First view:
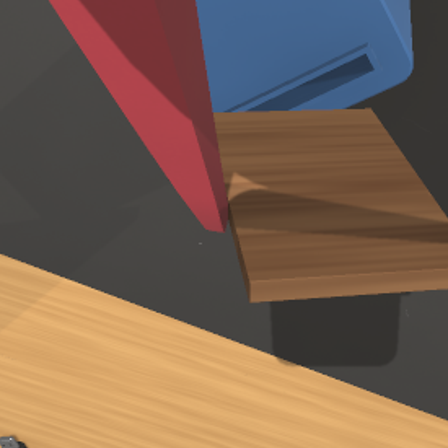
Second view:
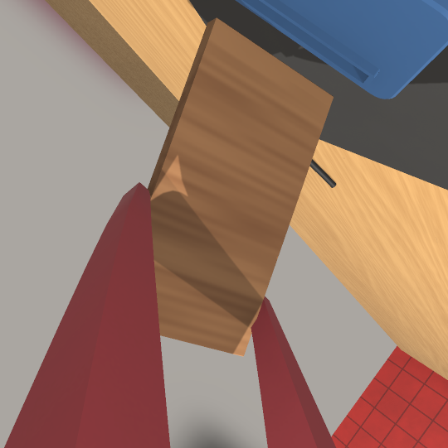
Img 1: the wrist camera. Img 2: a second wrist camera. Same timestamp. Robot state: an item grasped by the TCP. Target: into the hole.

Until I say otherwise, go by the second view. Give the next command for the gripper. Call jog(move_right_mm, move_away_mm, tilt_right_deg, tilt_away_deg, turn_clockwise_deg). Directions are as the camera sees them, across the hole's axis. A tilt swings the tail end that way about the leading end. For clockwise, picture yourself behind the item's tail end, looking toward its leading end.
jog(1.3, -0.4, -17, 3, -32)
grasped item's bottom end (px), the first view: [289, 118]
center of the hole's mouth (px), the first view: [296, 96]
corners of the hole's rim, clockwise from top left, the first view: [223, 121], [365, 53], [374, 70], [232, 136]
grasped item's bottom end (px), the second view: [274, 61]
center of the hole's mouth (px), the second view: [300, 34]
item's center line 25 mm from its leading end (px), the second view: [244, 148]
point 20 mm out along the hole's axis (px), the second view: [256, 94]
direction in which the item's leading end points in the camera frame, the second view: [0.33, -0.94, 0.05]
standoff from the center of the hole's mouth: 9.9 mm
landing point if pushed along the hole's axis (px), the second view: [296, 32]
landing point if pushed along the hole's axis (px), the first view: [292, 99]

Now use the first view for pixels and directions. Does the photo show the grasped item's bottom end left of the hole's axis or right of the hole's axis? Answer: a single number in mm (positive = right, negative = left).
-0.9

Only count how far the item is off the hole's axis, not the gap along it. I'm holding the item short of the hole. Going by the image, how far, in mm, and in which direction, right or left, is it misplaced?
0.9 mm, left
